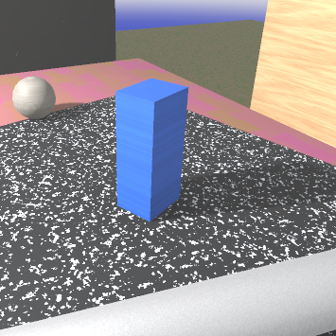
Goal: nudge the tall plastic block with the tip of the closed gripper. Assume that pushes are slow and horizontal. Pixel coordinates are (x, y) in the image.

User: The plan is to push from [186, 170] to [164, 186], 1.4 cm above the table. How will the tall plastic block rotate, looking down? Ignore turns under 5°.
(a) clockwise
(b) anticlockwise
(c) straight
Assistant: a
